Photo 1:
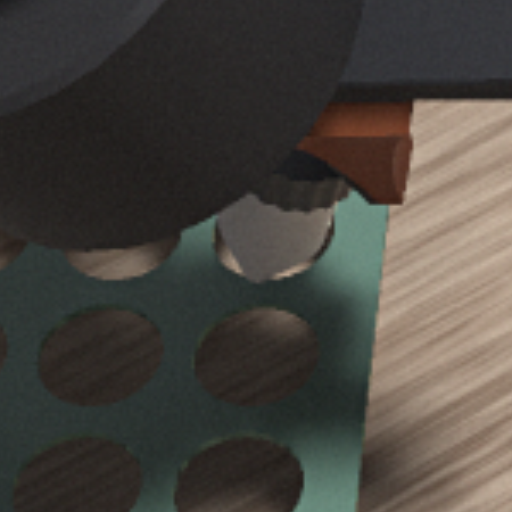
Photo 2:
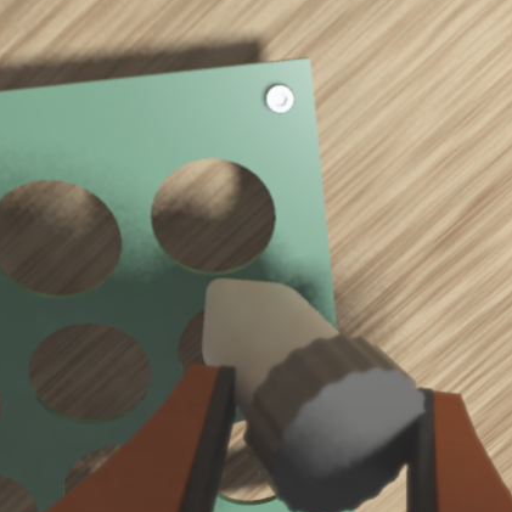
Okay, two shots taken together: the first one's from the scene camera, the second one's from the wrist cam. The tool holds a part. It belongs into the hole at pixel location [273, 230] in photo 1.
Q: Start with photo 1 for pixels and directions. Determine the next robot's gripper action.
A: Tilt the part's tail end 16° left and 11° to the far side, pivoting on its leading end. Shift the part 0.0043 m right and 0.0105 m to the far side. Then guide it straight in.
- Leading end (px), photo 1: (255,270)
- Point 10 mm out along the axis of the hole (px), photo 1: (264,191)
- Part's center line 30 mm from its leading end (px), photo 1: (288,172)
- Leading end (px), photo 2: (218,290)
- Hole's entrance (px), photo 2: (214,218)
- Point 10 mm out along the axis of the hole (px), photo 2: (216,240)
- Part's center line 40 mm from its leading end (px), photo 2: (335,424)
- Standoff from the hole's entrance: 0.0037 m
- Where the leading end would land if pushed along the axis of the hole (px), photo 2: (218,281)
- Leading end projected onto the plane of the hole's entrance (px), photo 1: (259,284)
